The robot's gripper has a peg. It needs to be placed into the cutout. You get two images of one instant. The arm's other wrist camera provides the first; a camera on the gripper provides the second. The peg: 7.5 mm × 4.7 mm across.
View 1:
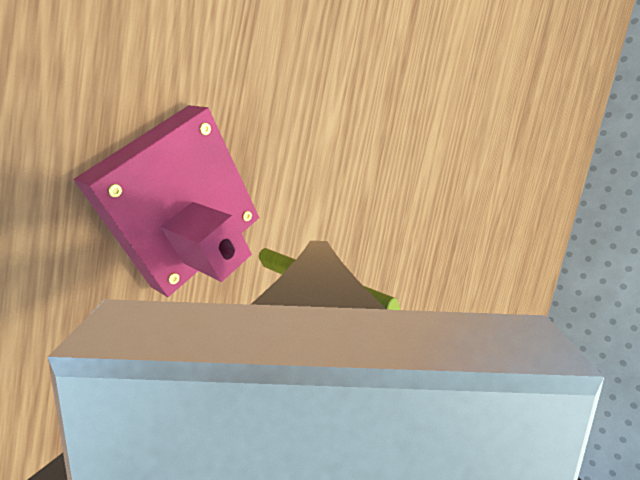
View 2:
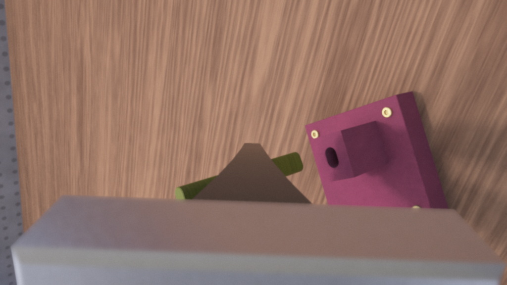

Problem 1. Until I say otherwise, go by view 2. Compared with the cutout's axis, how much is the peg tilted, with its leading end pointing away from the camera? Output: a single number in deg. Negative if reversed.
0
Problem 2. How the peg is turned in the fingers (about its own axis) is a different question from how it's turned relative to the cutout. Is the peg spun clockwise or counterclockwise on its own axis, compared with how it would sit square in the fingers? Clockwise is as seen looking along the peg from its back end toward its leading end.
counterclockwise
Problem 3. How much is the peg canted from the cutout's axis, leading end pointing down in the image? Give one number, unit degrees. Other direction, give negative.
0
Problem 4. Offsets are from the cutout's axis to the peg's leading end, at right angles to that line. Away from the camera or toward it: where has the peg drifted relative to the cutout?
Away from it
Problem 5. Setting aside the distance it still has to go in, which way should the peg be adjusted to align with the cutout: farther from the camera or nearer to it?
Nearer
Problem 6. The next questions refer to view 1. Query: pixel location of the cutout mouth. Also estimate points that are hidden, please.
x=226, y=249
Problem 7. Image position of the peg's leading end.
x=265, y=257
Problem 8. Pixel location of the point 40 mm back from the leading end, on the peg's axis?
x=361, y=296
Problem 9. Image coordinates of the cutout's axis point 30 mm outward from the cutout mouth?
x=287, y=274
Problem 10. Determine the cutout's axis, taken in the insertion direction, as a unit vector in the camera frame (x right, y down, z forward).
[-0.73, -0.24, 0.64]
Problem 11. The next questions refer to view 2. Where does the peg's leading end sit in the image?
x=297, y=161
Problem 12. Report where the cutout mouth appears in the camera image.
x=331, y=157
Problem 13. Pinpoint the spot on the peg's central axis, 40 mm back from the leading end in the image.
x=210, y=190
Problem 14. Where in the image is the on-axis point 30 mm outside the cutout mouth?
x=277, y=176
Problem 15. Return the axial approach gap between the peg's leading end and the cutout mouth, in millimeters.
14.3 mm
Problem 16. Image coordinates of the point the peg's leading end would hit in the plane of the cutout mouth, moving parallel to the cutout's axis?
x=322, y=153
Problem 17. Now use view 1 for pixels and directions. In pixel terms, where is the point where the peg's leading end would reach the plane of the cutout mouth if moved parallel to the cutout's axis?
x=238, y=246
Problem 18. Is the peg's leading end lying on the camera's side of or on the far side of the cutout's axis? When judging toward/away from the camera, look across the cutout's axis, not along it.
far side
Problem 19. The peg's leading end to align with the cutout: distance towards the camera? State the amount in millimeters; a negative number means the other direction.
+4.2
